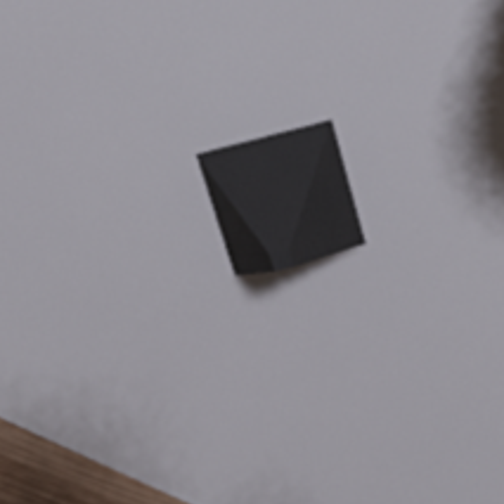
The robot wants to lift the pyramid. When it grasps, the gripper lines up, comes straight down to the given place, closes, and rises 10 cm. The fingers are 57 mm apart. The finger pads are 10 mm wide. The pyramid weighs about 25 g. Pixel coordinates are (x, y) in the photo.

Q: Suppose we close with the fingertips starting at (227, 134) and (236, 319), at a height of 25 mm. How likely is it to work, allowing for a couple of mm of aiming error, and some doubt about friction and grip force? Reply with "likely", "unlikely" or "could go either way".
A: could go either way
